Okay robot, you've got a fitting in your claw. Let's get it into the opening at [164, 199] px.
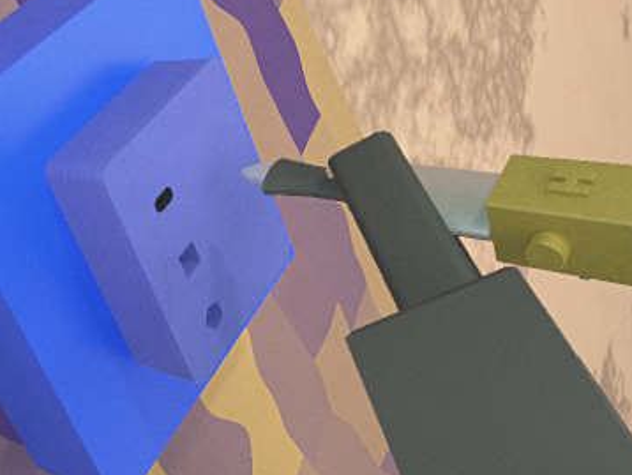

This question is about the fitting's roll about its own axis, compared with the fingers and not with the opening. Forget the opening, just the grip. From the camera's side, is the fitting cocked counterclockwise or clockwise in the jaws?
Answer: clockwise
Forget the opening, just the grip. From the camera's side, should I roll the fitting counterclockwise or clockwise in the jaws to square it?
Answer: counterclockwise
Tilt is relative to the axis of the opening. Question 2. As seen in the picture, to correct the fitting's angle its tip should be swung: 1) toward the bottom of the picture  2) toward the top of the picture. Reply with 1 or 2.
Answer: 1
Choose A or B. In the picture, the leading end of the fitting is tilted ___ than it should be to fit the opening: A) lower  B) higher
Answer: B
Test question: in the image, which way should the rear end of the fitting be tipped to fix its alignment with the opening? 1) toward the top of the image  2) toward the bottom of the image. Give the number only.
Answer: 1
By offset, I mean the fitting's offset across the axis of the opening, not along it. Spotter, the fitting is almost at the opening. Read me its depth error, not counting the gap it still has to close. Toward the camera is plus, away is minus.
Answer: -7 mm
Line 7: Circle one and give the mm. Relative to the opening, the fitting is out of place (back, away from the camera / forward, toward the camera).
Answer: Back, away from the camera, 7 mm
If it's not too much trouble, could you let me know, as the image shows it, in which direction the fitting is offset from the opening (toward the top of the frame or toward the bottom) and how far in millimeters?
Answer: Toward the top of the frame, 6 mm
